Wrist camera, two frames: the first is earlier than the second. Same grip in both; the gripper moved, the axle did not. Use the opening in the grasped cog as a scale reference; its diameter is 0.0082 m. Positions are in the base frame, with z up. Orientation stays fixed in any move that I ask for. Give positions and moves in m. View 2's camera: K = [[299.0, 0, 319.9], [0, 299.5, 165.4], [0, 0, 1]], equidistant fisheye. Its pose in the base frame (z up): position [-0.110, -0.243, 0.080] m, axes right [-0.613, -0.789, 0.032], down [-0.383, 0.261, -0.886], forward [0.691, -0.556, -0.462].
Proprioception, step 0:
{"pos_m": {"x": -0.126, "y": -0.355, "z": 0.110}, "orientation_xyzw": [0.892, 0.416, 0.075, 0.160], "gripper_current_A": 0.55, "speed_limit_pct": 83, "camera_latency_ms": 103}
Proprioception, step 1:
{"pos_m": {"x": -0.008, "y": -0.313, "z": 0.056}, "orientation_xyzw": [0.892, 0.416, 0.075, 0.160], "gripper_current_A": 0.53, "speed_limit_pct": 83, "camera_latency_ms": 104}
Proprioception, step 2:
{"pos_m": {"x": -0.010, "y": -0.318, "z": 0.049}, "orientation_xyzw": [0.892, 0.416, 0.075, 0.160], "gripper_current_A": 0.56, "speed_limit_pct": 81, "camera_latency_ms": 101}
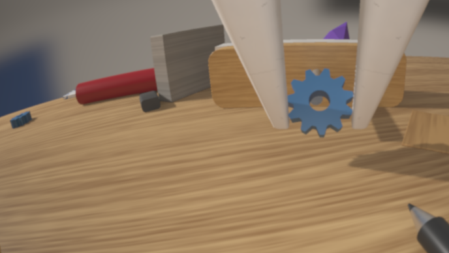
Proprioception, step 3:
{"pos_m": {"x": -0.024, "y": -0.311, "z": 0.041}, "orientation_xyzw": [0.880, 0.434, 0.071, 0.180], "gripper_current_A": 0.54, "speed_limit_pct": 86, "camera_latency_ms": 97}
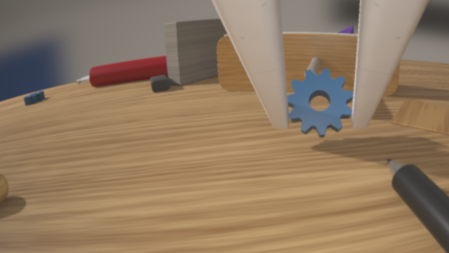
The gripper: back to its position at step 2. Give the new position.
{"x": -0.010, "y": -0.318, "z": 0.049}

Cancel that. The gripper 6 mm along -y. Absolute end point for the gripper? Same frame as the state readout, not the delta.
{"x": -0.024, "y": -0.317, "z": 0.041}
